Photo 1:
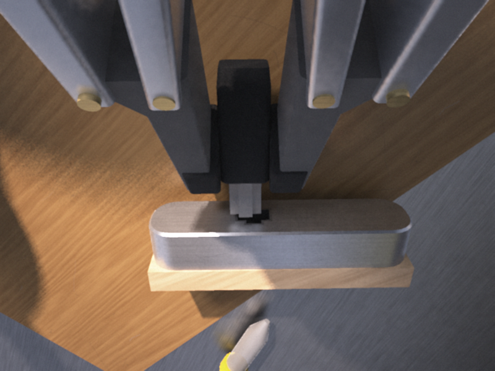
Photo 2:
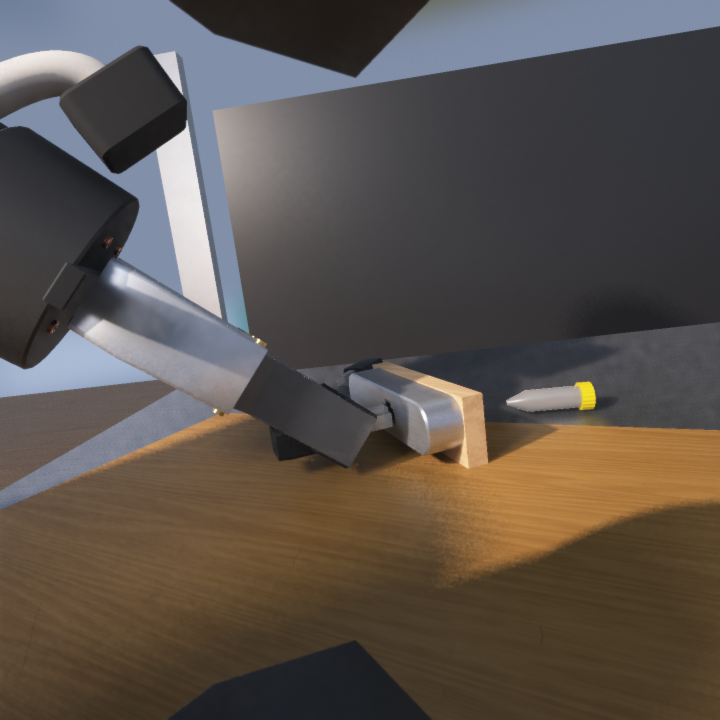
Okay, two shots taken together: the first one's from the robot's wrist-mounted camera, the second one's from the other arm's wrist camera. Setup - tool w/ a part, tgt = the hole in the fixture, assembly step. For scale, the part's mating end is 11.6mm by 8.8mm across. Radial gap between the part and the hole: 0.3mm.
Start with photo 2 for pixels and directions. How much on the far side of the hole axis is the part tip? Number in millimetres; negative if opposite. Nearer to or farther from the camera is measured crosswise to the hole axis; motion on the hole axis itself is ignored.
-2.8
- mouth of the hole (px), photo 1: [253, 214]
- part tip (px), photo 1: [245, 209]
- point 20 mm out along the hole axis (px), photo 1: [253, 168]
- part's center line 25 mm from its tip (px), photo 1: [244, 149]
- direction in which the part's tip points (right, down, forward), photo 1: [0.01, 0.87, 0.49]
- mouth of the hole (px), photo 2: [389, 413]
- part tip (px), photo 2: [387, 416]
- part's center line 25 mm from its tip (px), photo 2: [337, 428]
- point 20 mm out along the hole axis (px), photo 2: [350, 422]
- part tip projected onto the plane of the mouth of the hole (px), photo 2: [391, 415]
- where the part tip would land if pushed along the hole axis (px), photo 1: [245, 214]
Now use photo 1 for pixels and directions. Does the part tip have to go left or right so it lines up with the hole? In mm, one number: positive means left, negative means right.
-3.1
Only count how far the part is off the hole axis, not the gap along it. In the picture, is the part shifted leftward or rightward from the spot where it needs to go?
It's shifted leftward.
